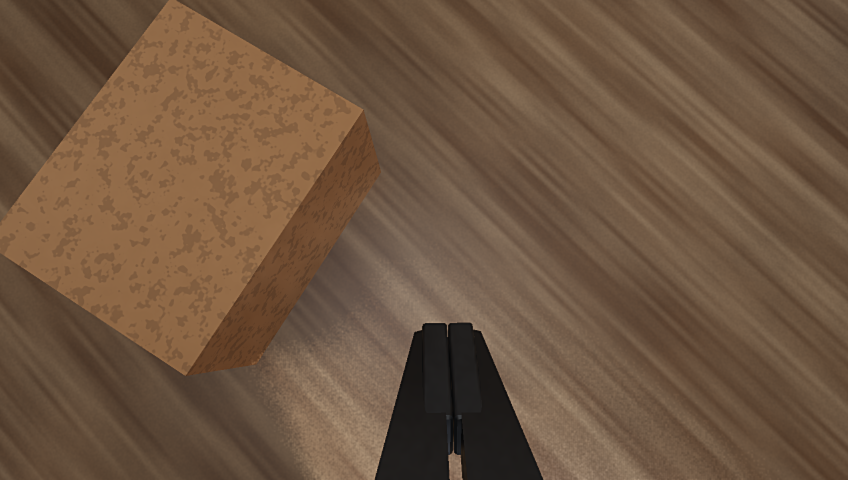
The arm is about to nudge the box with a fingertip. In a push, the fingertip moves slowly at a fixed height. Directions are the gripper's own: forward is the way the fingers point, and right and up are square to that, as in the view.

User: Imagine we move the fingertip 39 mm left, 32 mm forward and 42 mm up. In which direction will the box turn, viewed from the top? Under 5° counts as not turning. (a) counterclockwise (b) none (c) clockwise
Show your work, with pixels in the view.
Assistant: The push goes from (447, 339) to (280, 119).
In the view, it goes mostly up.
The center of mass is at (218, 201). Projected to the push's height, it's at (202, 190).
The push's line passes right of the center of mass.
Pushing up, right of the center of mass, turns it counterclockwise.
Answer: a
